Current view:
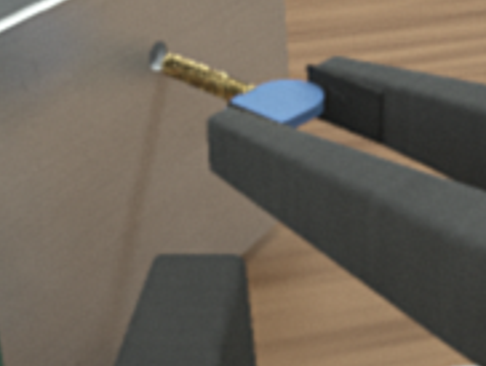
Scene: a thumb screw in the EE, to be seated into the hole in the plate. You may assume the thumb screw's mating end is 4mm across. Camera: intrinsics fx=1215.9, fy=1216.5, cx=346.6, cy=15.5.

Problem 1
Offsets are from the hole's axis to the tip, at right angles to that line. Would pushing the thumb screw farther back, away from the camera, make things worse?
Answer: Yes
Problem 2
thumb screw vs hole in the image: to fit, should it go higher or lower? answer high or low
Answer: high
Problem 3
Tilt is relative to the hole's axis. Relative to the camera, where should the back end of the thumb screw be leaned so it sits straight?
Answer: Away from the camera
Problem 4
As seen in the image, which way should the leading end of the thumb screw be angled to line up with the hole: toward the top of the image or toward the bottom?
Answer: bottom
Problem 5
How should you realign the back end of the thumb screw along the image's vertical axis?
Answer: Tilt it up
